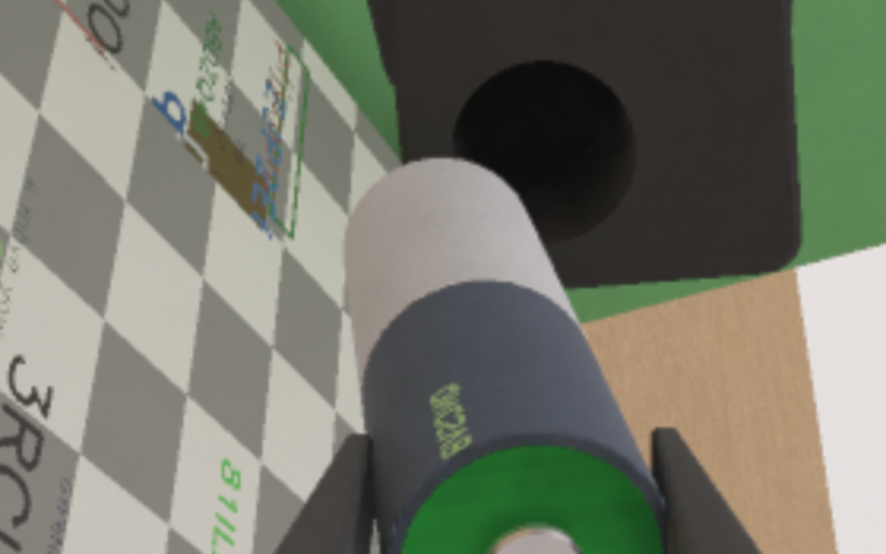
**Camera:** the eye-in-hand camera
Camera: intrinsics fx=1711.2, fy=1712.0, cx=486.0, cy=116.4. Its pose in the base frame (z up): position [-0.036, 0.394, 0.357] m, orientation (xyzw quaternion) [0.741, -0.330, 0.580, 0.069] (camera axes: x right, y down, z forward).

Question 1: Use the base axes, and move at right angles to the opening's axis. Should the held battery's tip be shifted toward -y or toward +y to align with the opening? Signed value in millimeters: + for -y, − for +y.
-2.4
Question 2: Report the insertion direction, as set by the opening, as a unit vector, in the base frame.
[0.89, -0.36, -0.27]
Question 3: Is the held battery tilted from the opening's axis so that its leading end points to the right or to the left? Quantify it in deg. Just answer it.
Left, 7°
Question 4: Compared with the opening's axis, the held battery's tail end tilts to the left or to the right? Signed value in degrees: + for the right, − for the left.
+7
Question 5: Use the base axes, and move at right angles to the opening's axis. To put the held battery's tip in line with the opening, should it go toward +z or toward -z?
+z
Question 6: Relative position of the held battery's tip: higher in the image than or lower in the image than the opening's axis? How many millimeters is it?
Lower, 8.7 mm
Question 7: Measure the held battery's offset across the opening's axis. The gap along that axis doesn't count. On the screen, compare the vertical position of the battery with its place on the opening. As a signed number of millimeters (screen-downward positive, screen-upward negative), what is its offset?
+8.7 mm
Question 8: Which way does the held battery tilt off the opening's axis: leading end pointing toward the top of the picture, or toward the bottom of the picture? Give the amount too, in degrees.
Up, 6°
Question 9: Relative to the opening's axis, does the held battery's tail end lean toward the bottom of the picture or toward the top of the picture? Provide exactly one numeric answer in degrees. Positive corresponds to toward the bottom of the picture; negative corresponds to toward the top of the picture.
+6
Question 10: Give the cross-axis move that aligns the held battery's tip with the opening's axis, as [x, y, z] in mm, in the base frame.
[5.1, 2.4, 13.6]
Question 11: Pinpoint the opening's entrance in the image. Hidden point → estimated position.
(543, 152)
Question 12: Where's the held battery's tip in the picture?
(438, 248)
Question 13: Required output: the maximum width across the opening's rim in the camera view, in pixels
186 px
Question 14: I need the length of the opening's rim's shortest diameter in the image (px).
181 px
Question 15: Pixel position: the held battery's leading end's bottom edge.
(437, 337)
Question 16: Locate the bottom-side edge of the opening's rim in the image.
(543, 243)
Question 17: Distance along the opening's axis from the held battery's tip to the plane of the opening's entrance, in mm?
Hard to tell when looking along the axis: probably 0 to 15 mm. A look from the side would settle it.
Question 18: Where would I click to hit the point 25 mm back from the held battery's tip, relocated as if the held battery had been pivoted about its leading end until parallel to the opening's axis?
(430, 308)
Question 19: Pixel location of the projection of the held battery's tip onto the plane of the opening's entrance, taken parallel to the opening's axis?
(441, 226)
